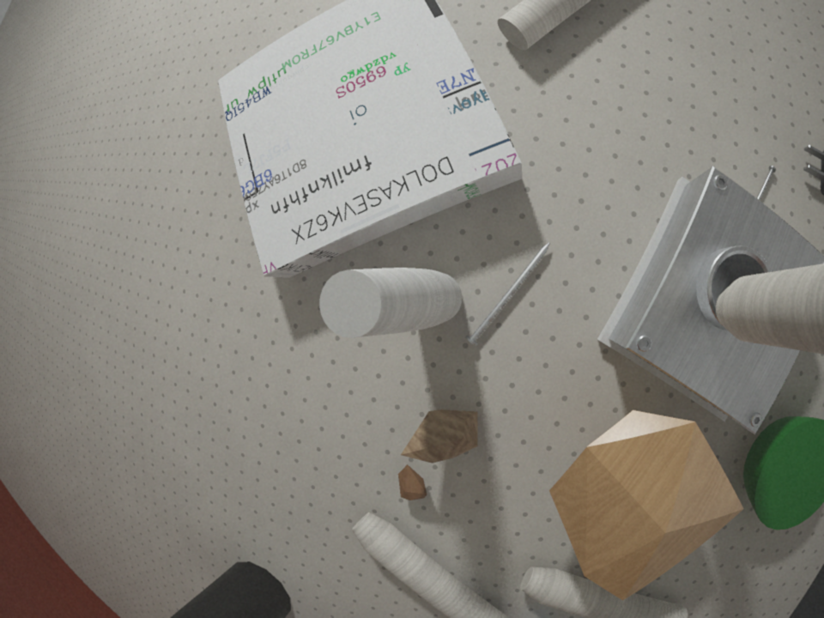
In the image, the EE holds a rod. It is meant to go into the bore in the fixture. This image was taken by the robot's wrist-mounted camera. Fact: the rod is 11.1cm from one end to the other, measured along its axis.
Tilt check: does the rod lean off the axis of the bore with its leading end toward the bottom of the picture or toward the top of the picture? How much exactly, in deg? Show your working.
Leading end at (731, 309)
50 mm back along its center line: (810, 309)
If it were straight, that would be at (810, 316)
The difference has a component of 7.9 px toward the top of the picture
At about 3.78 px/mm, that's 7.9 / 3.78 = 2.1 mm
Its rear end leans asin(2.1 / 50) = 2° that way, so its leading end points toward the bottom of the picture
So: 2° down

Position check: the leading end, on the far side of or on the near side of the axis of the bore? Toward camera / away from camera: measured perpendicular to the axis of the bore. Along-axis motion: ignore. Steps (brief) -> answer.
Leading end at (731, 309), bore at (742, 289)
Gap along the axis ≈ 3.9 mm
Pushed straight in, it lands at (727, 308)
Its miss has a component of 15.0 px to the near side
Scale that way ≈ 2.05 px/mm
Offset = 15.0 / 2.05 = 7.3 mm
So: Near side

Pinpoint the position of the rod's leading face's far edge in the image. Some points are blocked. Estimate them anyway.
(747, 309)

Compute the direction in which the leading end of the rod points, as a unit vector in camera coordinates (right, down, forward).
[0.27, 0.00, 0.96]

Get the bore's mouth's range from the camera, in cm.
17.6 cm
